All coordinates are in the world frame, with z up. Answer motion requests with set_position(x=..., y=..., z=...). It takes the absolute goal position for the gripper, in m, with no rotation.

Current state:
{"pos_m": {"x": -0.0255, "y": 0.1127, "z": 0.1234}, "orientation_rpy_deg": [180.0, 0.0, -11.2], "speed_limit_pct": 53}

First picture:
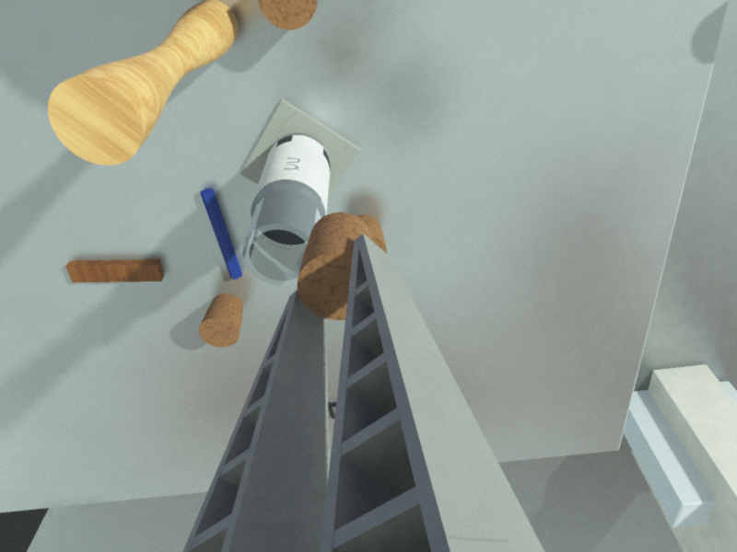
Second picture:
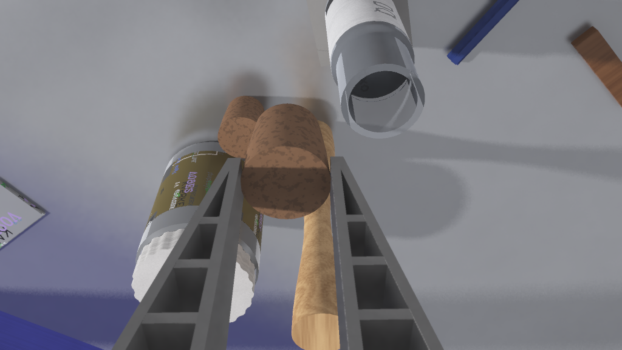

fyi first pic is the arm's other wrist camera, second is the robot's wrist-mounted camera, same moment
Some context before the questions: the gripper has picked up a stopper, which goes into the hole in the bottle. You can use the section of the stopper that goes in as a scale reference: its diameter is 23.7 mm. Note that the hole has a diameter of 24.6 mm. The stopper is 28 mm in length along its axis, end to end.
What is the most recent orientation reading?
[180.0, 0.0, -11.2]

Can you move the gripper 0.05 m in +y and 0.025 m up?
set_position(x=-0.0255, y=0.1627, z=0.1484)
